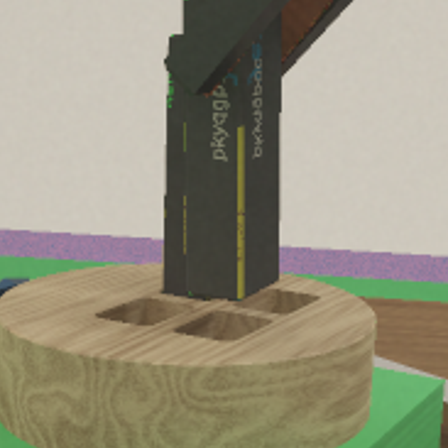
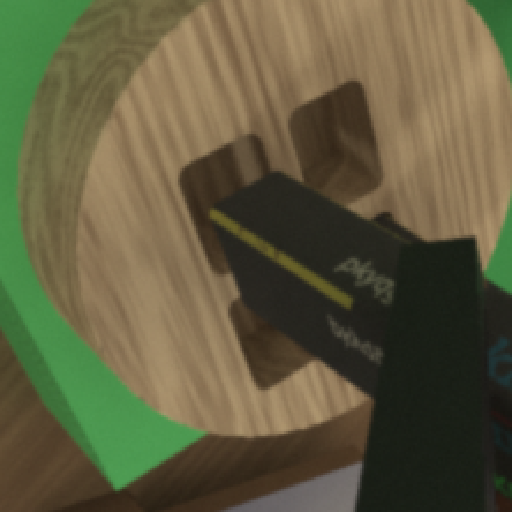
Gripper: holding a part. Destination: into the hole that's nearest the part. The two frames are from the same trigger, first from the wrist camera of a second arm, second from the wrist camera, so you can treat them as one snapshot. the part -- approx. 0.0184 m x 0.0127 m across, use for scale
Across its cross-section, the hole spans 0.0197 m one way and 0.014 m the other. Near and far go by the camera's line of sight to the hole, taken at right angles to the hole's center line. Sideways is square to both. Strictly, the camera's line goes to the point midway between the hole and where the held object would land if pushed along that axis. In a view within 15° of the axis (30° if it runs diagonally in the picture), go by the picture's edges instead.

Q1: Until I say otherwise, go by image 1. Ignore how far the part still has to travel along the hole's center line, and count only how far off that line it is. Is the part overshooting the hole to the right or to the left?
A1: right

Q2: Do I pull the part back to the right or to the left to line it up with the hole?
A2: left

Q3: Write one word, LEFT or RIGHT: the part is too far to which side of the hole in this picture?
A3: RIGHT

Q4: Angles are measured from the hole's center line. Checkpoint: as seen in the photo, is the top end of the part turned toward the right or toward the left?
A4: left

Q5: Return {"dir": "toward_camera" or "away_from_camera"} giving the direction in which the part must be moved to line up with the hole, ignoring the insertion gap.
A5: {"dir": "toward_camera"}

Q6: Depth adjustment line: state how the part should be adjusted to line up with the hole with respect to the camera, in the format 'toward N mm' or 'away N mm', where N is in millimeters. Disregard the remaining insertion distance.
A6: toward 1.2 mm
